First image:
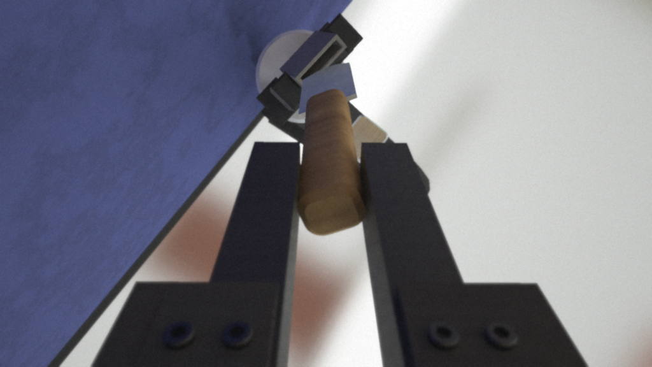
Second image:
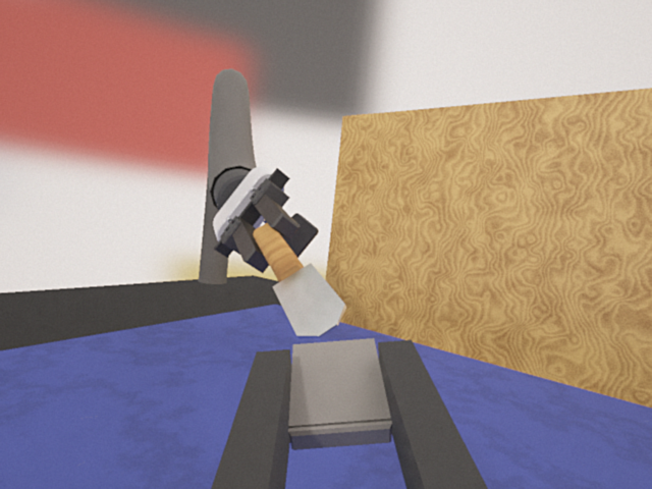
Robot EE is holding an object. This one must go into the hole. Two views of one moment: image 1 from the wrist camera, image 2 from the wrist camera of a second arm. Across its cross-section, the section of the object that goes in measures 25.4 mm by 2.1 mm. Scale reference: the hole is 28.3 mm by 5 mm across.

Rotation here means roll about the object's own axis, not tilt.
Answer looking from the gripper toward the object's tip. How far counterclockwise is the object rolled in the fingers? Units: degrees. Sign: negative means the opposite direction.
22
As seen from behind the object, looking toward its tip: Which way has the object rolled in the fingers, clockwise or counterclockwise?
counterclockwise
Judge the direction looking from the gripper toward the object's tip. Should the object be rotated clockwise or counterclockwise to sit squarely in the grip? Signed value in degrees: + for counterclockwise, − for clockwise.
-22
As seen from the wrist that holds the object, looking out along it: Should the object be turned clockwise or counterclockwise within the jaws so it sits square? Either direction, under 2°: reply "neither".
clockwise
